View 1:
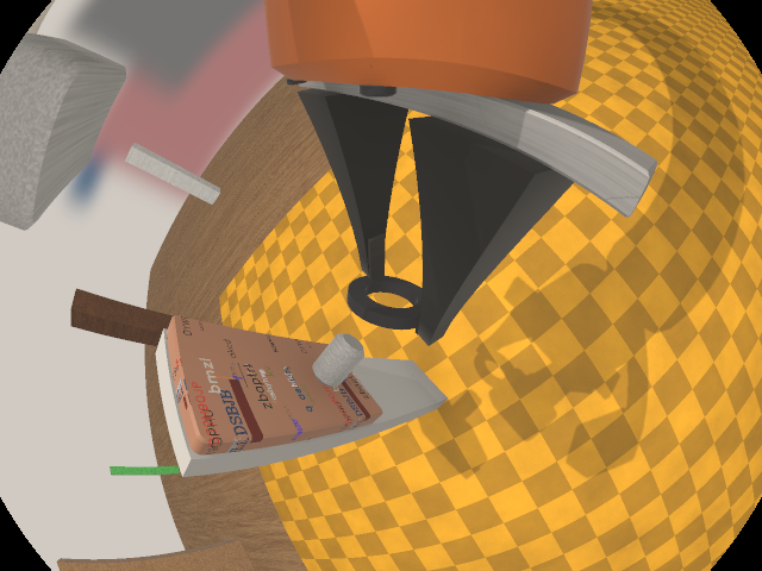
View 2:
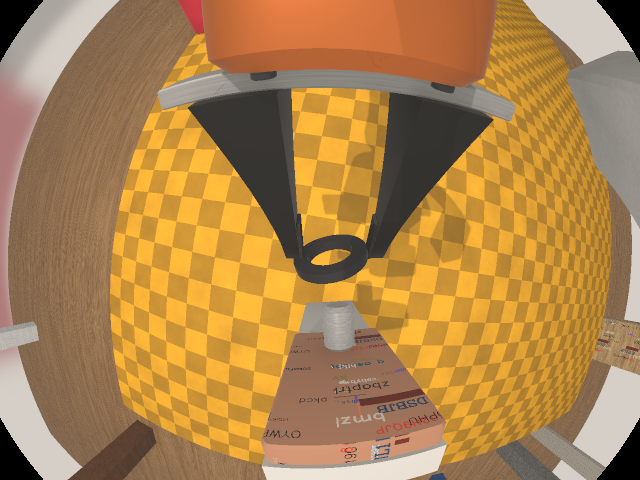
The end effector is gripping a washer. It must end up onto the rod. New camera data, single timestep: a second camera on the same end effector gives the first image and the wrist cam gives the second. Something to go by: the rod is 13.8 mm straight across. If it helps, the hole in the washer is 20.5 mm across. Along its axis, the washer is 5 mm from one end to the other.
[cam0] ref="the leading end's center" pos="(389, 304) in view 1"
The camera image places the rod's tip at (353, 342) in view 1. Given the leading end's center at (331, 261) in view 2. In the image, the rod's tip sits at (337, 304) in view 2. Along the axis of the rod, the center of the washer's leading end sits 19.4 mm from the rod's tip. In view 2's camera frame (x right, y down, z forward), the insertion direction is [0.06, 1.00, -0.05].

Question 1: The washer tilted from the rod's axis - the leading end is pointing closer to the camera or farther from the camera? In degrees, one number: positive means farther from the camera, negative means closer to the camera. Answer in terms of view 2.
+30

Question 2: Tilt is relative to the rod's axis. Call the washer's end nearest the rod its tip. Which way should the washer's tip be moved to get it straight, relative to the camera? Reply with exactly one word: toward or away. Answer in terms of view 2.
toward

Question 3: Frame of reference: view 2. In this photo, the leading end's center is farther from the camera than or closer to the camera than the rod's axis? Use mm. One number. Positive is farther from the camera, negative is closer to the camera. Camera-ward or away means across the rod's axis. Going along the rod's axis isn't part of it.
+5

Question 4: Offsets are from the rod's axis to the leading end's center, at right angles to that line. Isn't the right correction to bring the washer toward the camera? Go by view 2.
Yes

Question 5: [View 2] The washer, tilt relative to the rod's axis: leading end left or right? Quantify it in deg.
Right, 8°

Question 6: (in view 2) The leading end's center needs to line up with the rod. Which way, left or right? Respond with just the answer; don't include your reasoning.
Right
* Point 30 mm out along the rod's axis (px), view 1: (402, 282)
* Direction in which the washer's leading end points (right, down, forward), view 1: [-0.18, 0.89, 0.42]
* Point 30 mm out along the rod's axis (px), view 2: (333, 236)
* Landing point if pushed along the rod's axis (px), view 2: (334, 302)
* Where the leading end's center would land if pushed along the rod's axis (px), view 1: (359, 341)

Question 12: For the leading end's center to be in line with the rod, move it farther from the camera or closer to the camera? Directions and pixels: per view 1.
Closer

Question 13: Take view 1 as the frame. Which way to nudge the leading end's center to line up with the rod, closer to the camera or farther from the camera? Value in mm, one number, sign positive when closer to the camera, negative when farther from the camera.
+5
